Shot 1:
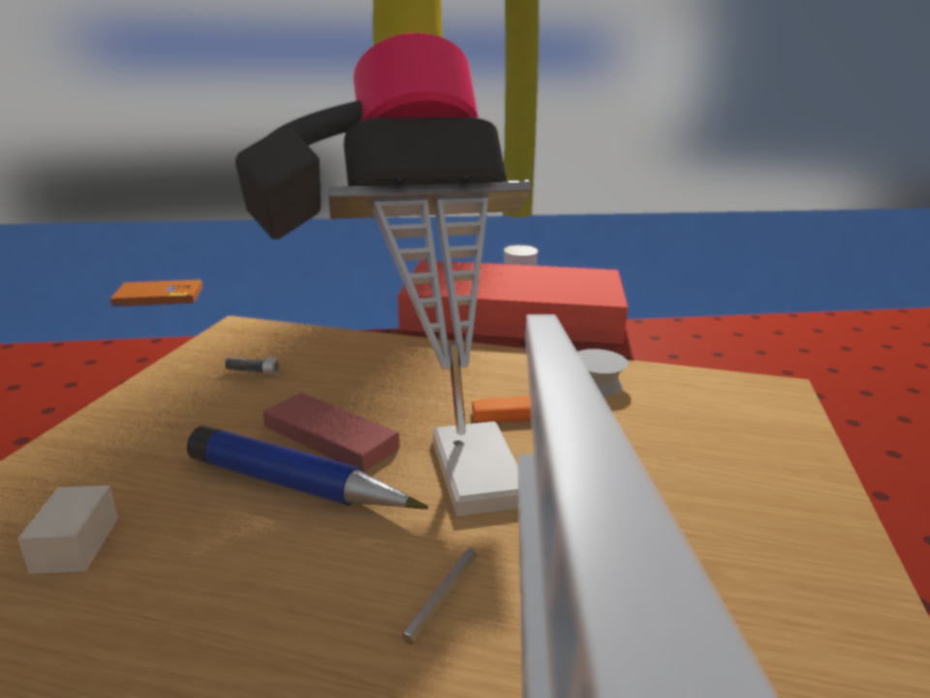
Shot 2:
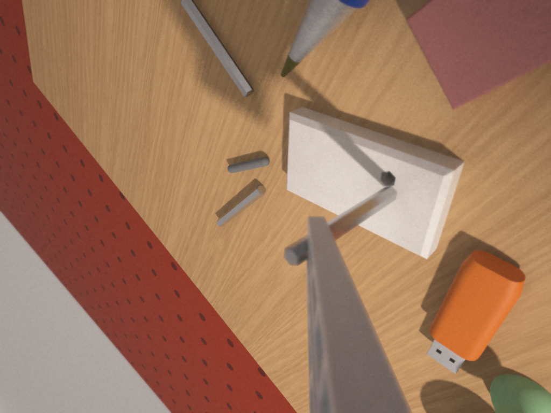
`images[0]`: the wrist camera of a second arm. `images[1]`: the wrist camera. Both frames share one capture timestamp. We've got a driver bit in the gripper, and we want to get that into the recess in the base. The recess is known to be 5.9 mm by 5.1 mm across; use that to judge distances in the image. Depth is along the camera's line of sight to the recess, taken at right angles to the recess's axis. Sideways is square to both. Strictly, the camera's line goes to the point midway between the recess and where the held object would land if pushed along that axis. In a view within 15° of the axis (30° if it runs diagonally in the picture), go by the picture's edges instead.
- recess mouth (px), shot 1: (457, 442)
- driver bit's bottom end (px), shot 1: (461, 433)
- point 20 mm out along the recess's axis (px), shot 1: (458, 408)
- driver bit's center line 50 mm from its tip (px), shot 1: (453, 344)
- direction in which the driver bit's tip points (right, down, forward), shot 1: [0.08, 0.90, 0.43]
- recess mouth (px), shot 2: (387, 178)
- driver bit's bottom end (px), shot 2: (390, 193)
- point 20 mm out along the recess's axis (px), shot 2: (354, 203)
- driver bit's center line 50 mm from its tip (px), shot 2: (290, 257)
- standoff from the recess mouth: 3 mm
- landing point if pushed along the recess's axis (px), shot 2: (395, 189)
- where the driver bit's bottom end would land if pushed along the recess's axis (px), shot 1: (461, 438)

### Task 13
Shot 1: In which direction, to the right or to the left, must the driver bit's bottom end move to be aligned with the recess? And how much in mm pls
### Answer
left, 2 mm

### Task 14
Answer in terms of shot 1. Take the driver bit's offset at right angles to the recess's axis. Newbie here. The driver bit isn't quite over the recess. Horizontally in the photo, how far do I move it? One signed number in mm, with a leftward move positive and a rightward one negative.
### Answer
+2 mm

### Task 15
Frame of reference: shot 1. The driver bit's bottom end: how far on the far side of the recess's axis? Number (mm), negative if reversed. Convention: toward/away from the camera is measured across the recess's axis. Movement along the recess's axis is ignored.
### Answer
4

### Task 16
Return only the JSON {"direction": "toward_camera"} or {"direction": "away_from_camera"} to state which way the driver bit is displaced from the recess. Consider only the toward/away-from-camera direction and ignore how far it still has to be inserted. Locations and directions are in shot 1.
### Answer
{"direction": "away_from_camera"}

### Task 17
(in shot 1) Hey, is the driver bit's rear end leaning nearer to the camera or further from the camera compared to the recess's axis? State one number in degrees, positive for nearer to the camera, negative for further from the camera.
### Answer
1

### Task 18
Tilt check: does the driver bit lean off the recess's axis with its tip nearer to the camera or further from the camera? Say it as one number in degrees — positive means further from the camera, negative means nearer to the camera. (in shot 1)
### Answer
1

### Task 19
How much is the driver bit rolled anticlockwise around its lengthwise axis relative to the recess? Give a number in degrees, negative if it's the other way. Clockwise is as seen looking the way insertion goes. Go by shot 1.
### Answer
1

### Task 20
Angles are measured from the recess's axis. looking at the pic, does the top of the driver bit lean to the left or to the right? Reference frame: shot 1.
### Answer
left

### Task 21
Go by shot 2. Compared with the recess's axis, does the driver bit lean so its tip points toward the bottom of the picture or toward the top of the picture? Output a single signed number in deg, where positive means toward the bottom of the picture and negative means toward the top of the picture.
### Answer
3

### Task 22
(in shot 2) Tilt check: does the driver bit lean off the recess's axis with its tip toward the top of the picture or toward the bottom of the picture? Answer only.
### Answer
down
